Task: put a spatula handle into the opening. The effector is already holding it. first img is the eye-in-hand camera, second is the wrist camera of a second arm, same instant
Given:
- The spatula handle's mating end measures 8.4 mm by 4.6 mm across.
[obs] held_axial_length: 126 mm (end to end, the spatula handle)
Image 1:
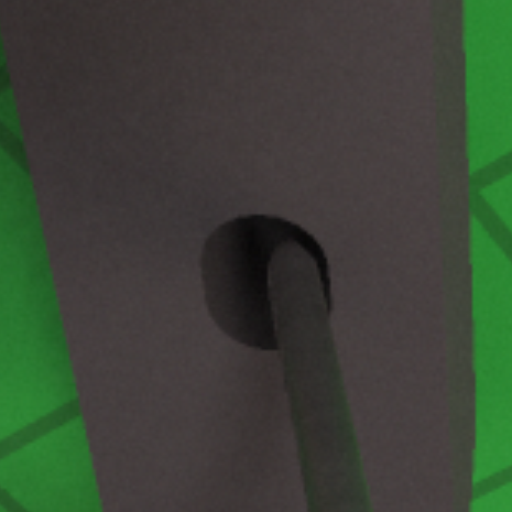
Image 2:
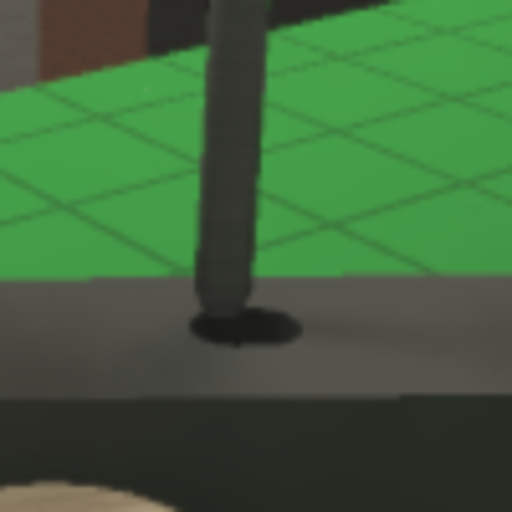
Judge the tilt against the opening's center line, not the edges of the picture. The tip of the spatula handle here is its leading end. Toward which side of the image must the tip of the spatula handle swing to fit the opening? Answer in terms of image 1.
Right

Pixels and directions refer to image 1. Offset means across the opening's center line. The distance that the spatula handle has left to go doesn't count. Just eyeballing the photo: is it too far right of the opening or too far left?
It's too far right.

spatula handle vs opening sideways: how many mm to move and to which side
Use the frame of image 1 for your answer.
1 mm, left

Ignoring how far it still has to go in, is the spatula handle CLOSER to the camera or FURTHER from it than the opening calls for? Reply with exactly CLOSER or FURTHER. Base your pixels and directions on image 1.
CLOSER

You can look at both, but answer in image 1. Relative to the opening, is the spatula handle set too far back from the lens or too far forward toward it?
Too far forward toward the lens, 4 mm.
